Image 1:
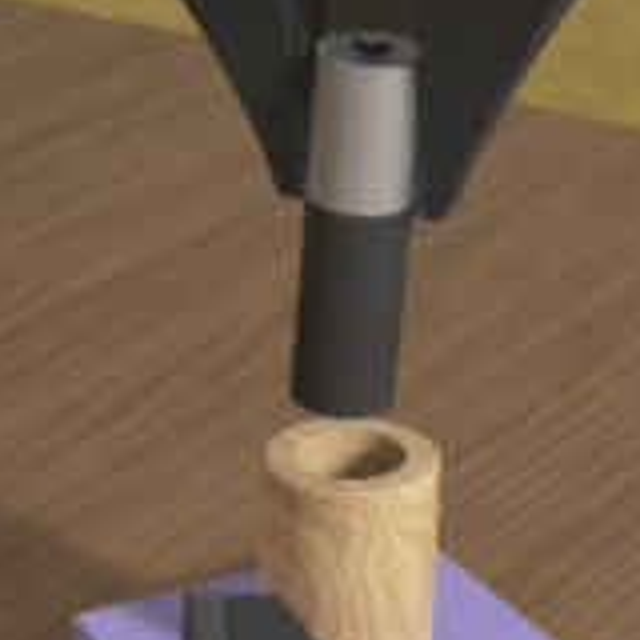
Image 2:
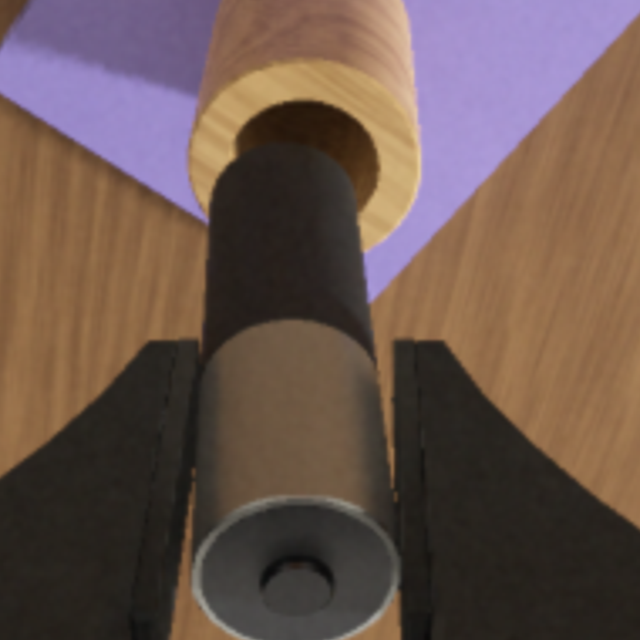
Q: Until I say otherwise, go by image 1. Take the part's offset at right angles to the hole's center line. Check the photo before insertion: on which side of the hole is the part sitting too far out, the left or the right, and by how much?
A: The left, 1.6 mm

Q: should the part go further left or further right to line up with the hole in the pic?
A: further right

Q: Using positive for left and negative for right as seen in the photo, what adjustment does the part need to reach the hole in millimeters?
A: -1.6 mm

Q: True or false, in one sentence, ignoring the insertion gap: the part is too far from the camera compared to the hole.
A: True, it is too far from the camera.

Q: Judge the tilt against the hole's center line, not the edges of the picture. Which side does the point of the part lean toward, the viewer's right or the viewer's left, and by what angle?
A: The viewer's left, 3°

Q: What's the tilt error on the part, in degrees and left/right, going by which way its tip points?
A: 3° left

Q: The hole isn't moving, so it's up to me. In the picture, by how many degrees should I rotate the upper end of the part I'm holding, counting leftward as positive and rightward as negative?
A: 3°
